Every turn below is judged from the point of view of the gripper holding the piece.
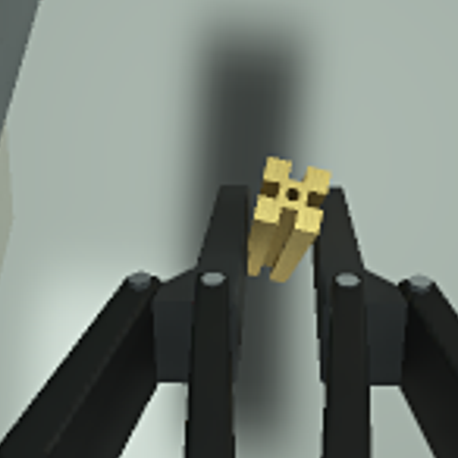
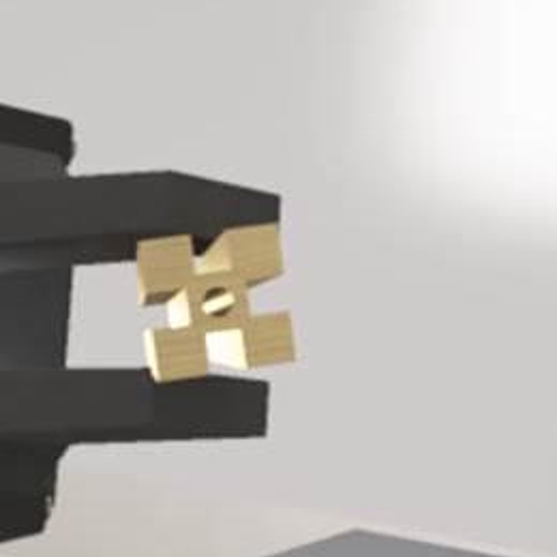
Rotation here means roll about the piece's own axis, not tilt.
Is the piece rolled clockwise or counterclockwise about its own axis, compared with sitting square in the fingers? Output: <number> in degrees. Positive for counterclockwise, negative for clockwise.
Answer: -12
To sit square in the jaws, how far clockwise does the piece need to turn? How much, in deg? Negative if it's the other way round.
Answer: -12
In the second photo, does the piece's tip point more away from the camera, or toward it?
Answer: Toward
